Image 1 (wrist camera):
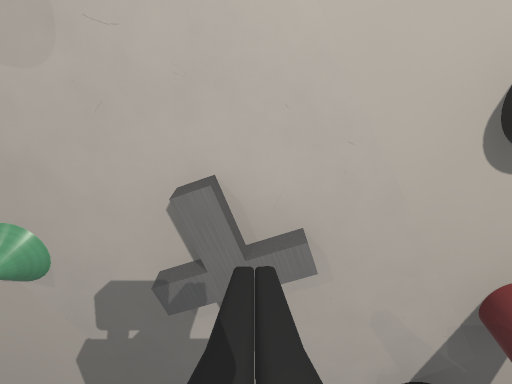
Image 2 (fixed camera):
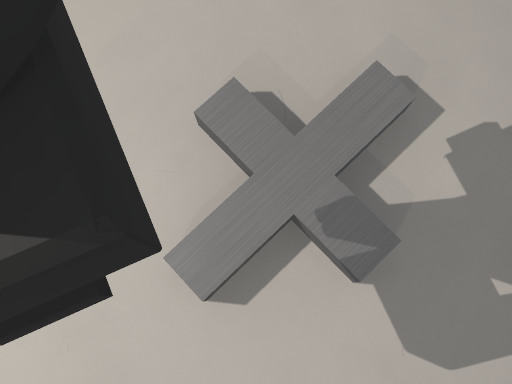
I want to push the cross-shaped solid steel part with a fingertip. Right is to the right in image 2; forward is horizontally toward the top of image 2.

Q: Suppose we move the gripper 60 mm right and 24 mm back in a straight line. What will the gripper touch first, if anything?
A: Nothing
